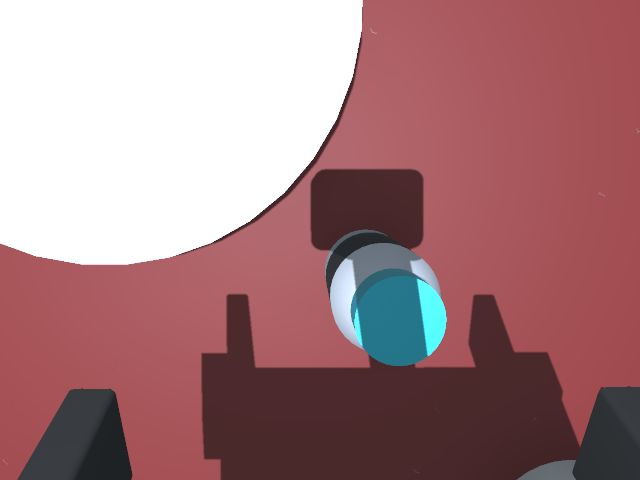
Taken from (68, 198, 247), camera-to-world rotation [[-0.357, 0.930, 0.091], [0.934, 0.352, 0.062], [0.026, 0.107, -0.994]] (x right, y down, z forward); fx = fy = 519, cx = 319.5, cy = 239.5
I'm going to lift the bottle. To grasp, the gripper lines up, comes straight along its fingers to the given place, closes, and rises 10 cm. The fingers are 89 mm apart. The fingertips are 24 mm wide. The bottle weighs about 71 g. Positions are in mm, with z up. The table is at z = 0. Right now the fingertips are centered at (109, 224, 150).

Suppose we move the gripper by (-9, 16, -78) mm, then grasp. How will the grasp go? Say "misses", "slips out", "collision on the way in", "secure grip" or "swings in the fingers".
secure grip

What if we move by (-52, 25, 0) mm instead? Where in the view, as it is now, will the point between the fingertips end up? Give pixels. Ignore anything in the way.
(578, 224)
